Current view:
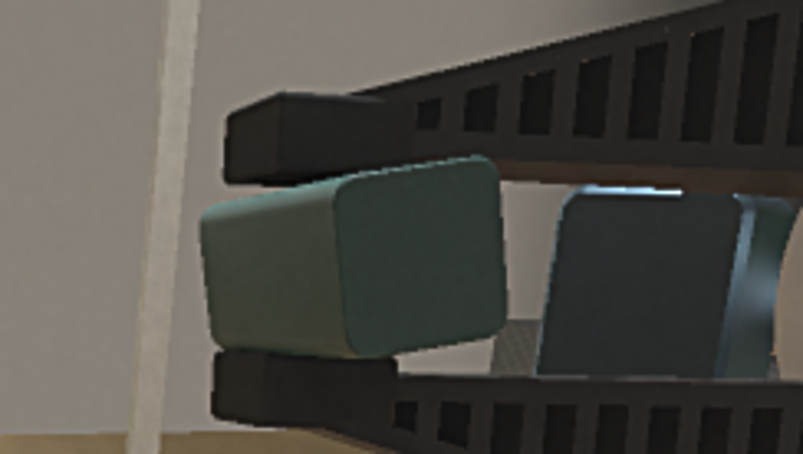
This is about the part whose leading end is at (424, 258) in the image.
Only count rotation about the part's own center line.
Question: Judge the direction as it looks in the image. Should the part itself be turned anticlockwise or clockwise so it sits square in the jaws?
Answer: clockwise

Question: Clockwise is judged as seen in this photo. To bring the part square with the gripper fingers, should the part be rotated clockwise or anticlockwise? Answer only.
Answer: clockwise
